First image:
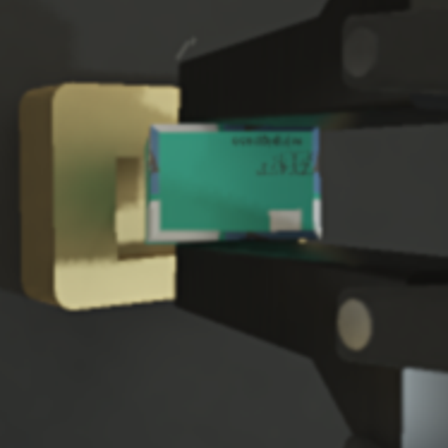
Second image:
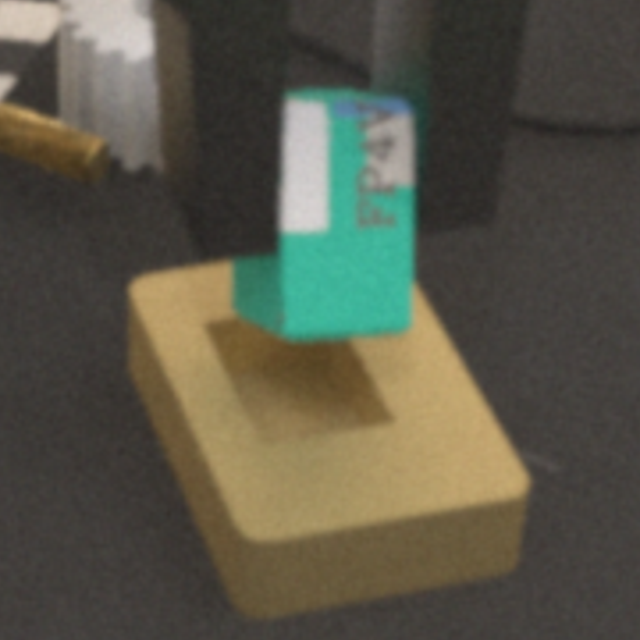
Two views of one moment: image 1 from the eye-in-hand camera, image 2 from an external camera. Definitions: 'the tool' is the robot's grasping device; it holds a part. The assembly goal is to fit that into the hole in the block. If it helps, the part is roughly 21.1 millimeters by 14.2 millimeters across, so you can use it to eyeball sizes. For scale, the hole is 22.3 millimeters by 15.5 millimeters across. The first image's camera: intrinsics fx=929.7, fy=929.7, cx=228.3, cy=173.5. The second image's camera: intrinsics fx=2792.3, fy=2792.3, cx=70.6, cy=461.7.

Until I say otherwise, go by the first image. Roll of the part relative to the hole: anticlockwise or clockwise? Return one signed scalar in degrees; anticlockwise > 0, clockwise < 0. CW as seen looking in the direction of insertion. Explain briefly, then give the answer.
Across its leading end, its midline runs from (214, 155) to (215, 237)
Matched to the hole, that would run from (212, 155) to (217, 237)
So it's rolled about 2° clockwise
Answer: -2
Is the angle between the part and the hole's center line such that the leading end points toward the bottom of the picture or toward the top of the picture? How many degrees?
down, 4 degrees
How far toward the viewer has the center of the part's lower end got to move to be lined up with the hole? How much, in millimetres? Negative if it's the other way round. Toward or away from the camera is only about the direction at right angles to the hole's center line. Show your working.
The first image: leading end at (215, 196), hole at (179, 206)
The second image: leading end at (318, 326), hole at (296, 371)
Let g be the gap along the axis, d the offset away from the first image's camera, and s the offset downward in the first image
s ≈ -1.7 mm
In the first image it looks 5.3 mm out along the axis: 0.56 g + 0.83 d + 0.01 s = 5.3
In the second image it looks 5.1 mm out along the axis: 0.78 g - 0.6 d - 0.18 s = 5.1
Solving: g = 7.3 mm, d = 1.5 mm
Answer: 1.5
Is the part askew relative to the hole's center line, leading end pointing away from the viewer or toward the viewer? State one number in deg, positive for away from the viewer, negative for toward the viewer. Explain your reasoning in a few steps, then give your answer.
Leading end at (215, 196)
20 mm back along its center line: (232, 184)
If it were straight, that would be at (303, 199)
The difference has a component of 58.9 px toward the viewer
At about 5.92 px/mm, that's 58.9 / 5.92 = 9.9 mm
Its tail end leans asin(9.9 / 20) = 30° that way, so its leading end points away from the viewer
Answer: 30
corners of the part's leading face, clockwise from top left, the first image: (150, 155), (277, 155), (278, 236), (151, 238)
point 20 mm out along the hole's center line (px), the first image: (259, 210)
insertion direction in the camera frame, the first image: [-0.60, 0.00, 0.80]
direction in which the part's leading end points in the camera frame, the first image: [-0.12, 0.10, 0.99]
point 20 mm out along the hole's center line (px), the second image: (306, 226)
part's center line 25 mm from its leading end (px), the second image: (317, 97)
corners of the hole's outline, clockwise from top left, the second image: (201, 322), (330, 301), (396, 422), (261, 446)
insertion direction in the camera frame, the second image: [0.00, 0.75, 0.66]
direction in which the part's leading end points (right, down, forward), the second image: [0.02, 0.98, 0.19]
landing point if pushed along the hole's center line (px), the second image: (315, 377)
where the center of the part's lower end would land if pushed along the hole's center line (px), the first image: (187, 195)
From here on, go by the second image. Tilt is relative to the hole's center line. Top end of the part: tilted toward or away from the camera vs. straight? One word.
away
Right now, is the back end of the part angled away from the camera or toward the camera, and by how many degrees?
Away from the camera, 30 degrees
